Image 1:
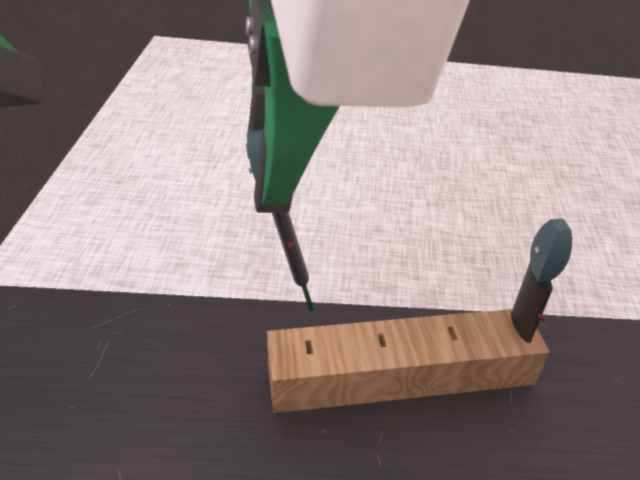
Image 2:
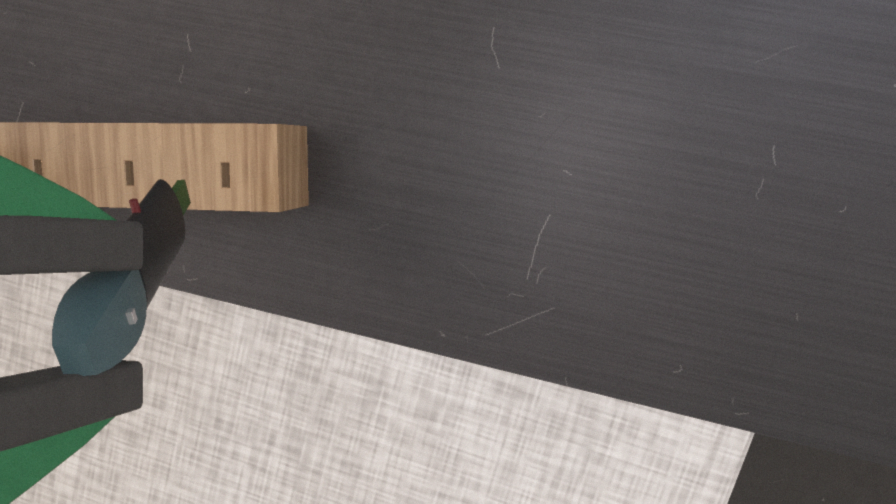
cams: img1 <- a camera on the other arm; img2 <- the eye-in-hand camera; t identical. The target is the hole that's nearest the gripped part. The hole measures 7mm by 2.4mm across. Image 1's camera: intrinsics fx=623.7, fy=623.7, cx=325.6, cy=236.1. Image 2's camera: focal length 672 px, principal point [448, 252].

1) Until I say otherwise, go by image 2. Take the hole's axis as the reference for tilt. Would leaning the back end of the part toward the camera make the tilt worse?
Yes
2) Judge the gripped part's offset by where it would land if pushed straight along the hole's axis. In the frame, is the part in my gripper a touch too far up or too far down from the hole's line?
down
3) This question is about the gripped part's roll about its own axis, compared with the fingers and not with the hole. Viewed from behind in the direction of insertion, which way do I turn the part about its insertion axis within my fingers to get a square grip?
Clockwise
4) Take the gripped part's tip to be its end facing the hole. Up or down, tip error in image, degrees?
Up 21°
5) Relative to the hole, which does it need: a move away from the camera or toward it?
toward
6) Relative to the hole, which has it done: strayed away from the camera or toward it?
away
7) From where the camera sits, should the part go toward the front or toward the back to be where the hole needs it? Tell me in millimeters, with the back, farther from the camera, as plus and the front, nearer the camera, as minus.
-1.0 mm
